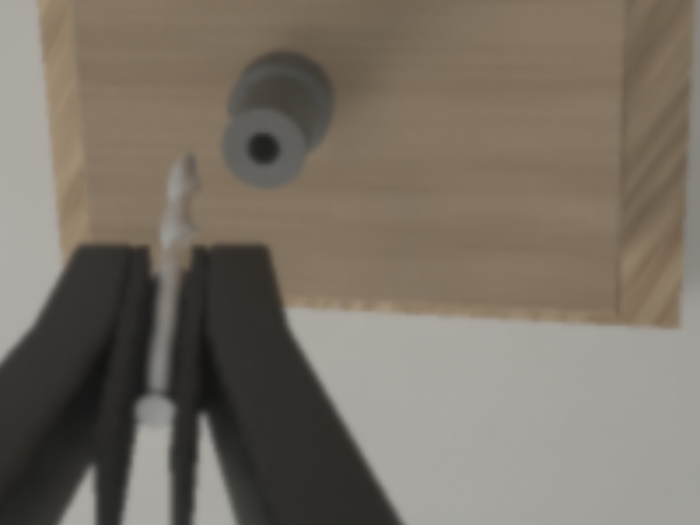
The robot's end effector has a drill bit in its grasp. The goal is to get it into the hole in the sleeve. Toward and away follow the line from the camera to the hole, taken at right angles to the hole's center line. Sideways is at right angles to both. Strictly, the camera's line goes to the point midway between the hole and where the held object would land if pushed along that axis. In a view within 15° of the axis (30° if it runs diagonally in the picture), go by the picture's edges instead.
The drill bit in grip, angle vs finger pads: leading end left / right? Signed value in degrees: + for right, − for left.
+1

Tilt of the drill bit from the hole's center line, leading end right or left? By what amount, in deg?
left, 10°

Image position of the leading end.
[188, 165]

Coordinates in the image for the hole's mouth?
[263, 149]

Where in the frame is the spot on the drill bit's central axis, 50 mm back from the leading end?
[161, 368]

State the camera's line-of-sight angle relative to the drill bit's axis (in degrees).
27°

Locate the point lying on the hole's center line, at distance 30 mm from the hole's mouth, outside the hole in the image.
[226, 237]

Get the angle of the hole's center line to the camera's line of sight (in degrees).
25°

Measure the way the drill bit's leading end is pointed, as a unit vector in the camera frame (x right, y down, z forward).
[0.02, -0.30, 0.95]

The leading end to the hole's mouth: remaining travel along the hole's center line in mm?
9.8 mm

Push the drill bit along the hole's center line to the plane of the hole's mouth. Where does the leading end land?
[202, 140]
